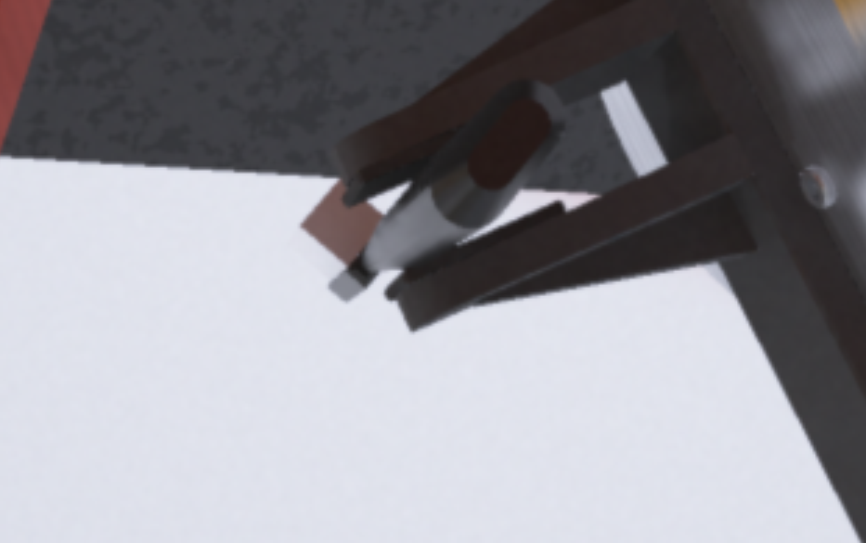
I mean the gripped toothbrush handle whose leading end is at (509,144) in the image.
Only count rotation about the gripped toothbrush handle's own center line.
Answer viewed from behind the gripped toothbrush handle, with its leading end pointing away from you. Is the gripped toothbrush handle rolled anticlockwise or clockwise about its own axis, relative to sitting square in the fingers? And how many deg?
26.2 degrees clockwise
